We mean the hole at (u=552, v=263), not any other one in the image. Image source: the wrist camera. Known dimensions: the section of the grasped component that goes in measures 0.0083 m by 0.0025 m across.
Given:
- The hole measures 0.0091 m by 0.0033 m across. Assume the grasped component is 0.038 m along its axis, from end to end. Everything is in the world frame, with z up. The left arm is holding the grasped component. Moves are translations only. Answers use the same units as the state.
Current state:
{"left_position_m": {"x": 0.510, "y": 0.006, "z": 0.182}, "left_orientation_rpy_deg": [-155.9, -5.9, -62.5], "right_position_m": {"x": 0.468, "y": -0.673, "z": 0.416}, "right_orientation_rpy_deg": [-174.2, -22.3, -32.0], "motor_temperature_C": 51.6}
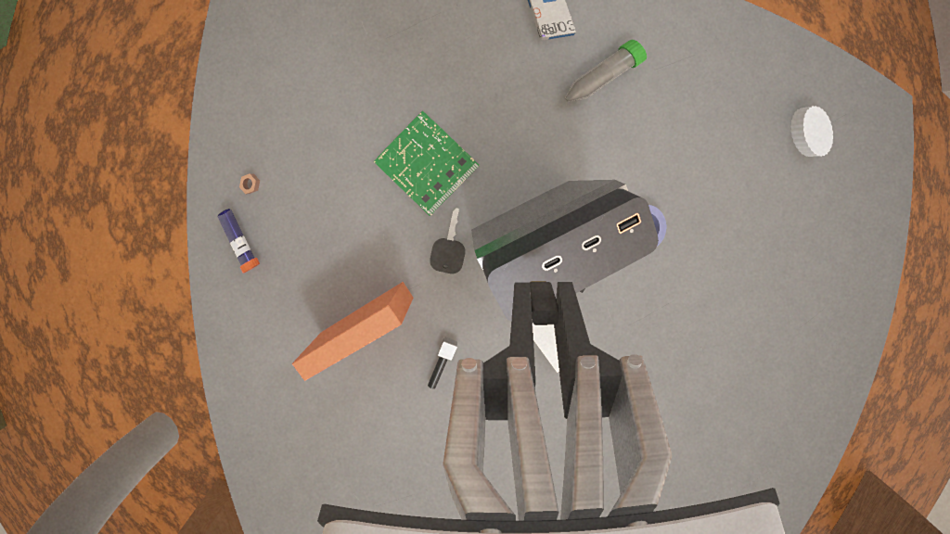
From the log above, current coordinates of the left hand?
{"x": 0.510, "y": 0.006, "z": 0.182}
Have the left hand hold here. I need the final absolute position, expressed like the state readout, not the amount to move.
{"x": 0.510, "y": 0.006, "z": 0.182}
